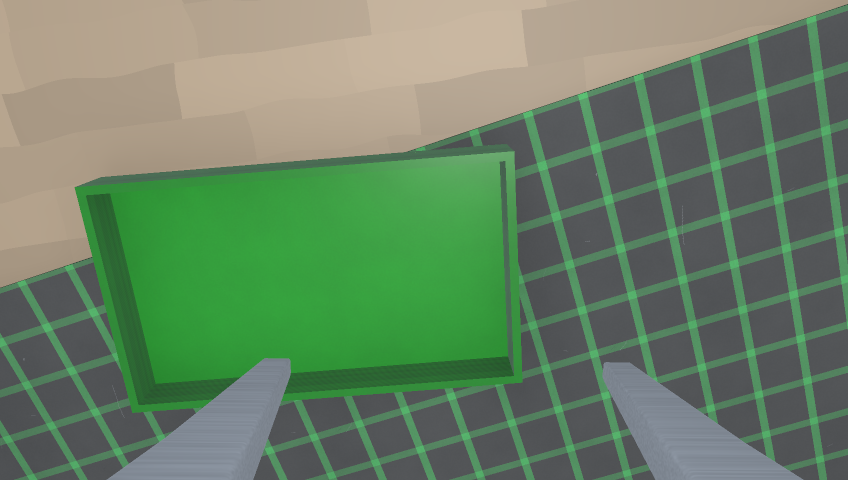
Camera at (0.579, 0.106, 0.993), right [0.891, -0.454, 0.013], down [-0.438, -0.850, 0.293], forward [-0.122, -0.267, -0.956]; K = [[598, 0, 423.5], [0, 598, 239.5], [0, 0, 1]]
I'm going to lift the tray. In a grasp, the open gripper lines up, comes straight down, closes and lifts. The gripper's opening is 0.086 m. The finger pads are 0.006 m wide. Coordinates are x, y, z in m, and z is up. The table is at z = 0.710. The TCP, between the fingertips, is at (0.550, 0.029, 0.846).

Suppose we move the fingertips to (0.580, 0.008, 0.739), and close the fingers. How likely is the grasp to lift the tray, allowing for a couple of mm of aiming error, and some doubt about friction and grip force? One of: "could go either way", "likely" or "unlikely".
unlikely

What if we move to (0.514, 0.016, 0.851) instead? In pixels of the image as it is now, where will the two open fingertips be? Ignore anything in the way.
(201, 464) and (508, 467)
